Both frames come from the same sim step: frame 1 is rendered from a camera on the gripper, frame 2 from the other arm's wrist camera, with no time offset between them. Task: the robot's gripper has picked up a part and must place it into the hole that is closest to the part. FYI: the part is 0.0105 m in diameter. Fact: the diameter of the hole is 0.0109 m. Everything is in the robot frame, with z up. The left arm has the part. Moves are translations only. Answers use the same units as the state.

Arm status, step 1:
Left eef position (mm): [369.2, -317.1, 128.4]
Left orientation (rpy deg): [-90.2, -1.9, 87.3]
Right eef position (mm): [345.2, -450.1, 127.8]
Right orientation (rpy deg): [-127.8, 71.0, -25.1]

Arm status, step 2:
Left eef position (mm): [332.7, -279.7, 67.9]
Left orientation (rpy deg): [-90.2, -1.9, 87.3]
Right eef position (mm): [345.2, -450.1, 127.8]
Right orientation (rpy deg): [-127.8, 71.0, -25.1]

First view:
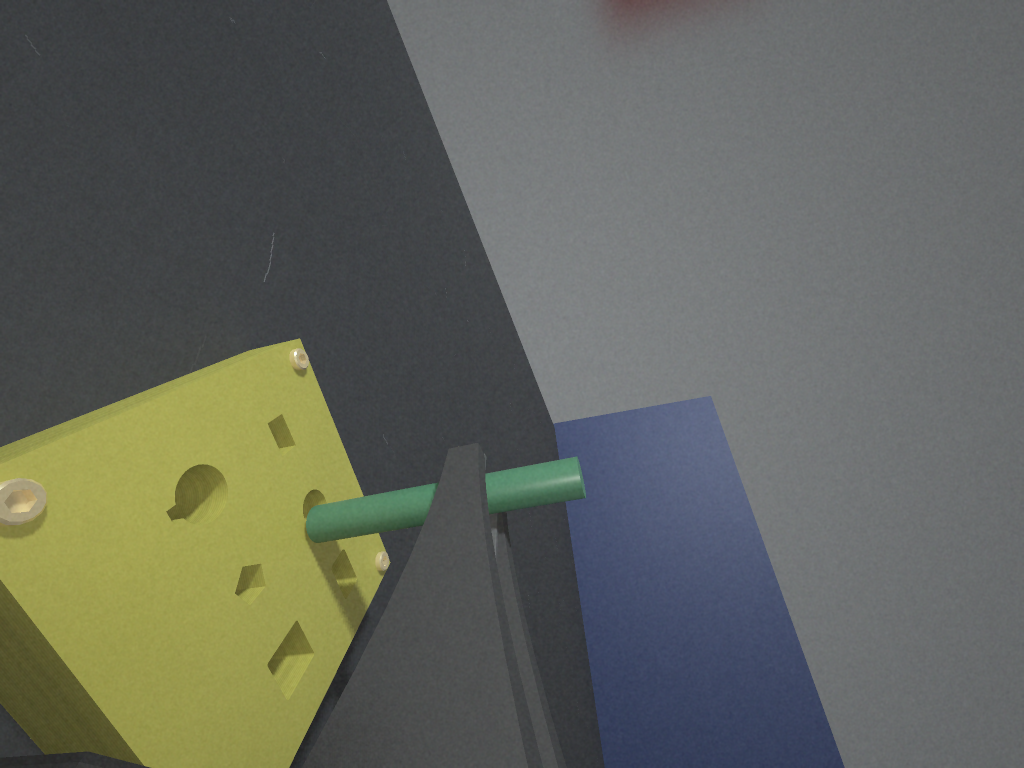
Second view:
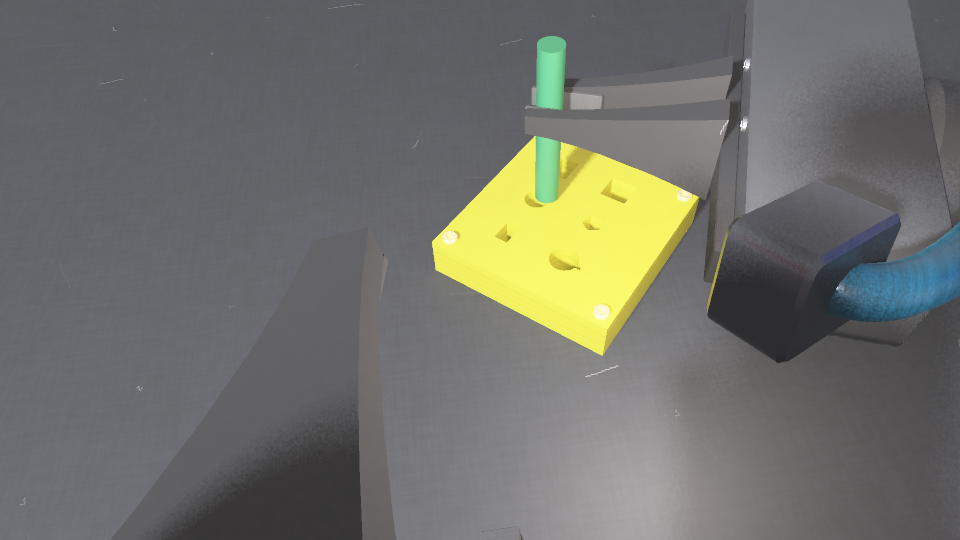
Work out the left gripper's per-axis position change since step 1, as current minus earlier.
[-36.5, 37.4, -60.5]

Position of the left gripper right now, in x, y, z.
[332.7, -279.7, 67.9]

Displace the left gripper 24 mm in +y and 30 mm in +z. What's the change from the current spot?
[0.0, 24.0, 30.0]
